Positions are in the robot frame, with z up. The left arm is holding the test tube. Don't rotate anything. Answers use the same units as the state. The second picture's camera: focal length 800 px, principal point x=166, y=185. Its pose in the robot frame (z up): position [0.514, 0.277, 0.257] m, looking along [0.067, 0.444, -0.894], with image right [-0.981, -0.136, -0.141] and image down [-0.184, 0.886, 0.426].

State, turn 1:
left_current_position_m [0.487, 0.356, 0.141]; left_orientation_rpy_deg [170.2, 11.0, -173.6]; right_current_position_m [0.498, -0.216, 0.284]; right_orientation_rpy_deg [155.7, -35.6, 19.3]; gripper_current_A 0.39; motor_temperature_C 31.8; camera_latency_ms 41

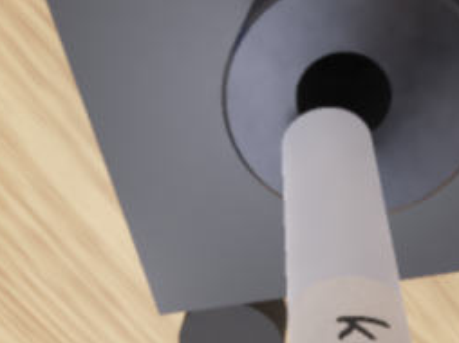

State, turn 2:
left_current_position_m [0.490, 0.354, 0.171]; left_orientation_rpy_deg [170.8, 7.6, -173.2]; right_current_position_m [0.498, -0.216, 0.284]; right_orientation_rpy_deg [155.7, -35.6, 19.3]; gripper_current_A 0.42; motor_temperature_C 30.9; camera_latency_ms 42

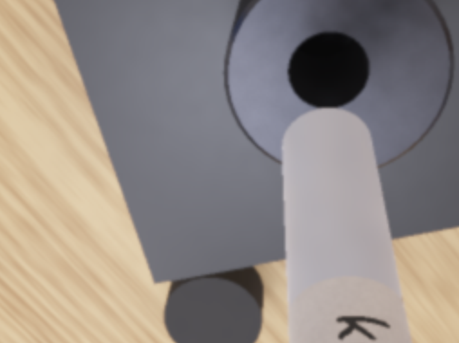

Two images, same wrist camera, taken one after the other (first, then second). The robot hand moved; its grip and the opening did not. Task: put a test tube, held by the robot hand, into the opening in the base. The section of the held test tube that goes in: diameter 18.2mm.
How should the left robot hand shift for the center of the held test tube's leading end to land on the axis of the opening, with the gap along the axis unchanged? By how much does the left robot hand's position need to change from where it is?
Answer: [0.000, -0.006, 0.000]
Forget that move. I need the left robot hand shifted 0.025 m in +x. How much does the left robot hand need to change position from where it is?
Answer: [0.025, 0.000, 0.000]
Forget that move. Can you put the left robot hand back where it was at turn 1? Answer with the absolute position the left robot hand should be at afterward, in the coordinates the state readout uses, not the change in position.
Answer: [0.487, 0.356, 0.141]
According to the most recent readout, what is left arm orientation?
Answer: [170.8, 7.6, -173.2]
